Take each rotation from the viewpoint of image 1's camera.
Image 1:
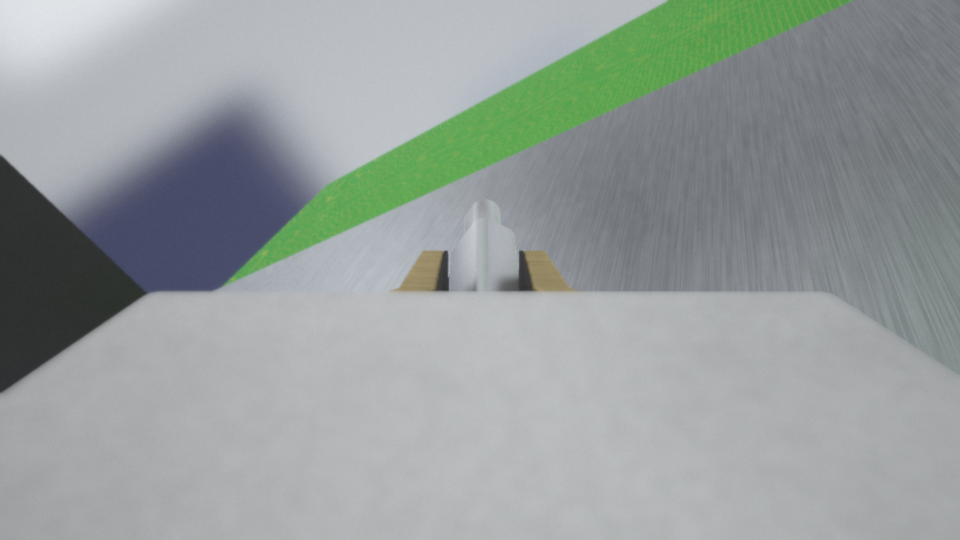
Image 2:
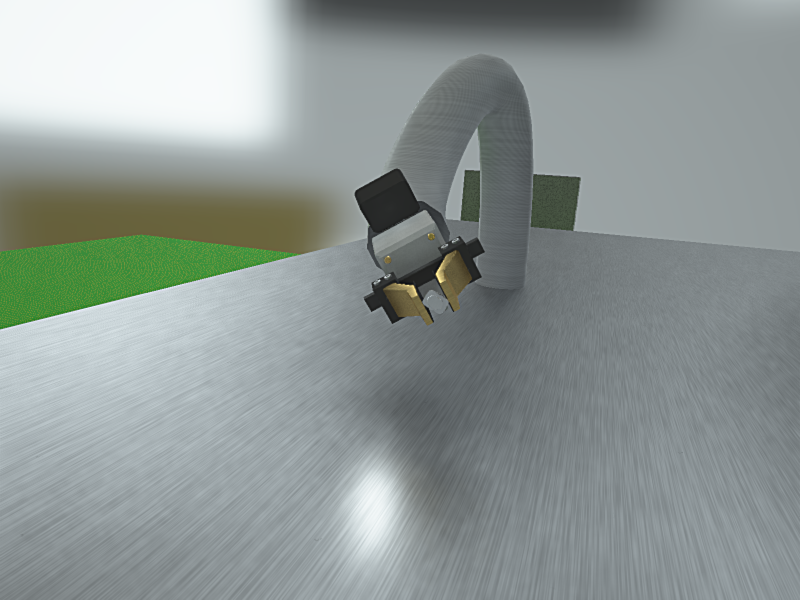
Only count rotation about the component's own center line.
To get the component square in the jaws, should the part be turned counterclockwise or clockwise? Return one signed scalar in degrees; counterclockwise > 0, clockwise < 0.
31

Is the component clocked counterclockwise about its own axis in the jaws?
no

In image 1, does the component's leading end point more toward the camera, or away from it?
away
